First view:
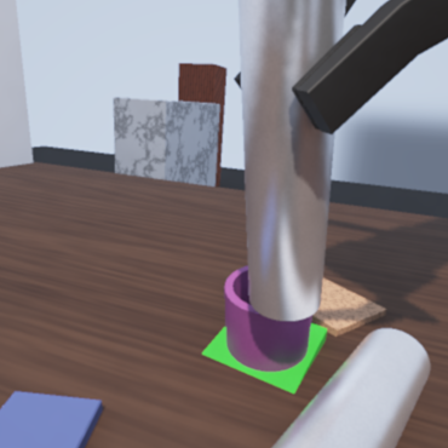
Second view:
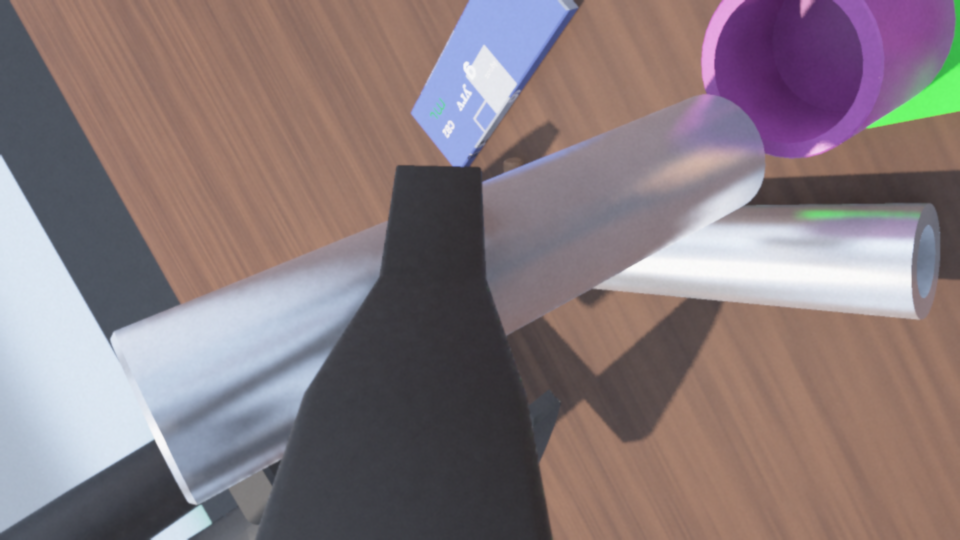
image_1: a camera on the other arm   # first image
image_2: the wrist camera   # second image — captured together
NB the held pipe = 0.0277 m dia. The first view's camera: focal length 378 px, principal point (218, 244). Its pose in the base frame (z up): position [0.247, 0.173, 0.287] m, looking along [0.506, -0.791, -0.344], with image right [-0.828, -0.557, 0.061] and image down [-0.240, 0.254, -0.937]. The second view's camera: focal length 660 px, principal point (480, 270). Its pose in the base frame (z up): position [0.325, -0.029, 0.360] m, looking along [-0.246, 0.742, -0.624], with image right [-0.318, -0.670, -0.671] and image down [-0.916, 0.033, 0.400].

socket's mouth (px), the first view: (269, 286)
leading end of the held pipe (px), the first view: (284, 297)
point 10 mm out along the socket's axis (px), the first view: (270, 267)
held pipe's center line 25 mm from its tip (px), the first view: (285, 241)
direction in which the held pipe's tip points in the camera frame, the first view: [0.07, 0.86, 0.50]
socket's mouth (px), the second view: (781, 68)
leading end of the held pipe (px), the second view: (711, 154)
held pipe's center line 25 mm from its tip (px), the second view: (635, 190)
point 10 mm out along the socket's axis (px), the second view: (755, 80)
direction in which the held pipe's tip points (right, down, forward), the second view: [0.80, -0.39, 0.45]
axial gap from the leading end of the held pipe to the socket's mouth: 9 mm
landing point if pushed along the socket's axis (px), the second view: (734, 142)
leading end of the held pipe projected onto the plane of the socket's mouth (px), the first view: (283, 315)
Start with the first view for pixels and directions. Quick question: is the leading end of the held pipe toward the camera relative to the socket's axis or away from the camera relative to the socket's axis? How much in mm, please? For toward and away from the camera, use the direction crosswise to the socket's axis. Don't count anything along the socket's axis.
20 mm toward
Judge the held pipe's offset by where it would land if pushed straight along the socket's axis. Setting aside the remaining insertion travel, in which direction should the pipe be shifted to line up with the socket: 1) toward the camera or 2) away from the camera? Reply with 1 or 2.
2
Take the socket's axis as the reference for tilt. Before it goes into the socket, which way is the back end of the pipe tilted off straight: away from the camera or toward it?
The back end is tilted 2° toward the camera.
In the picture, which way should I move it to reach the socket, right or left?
left
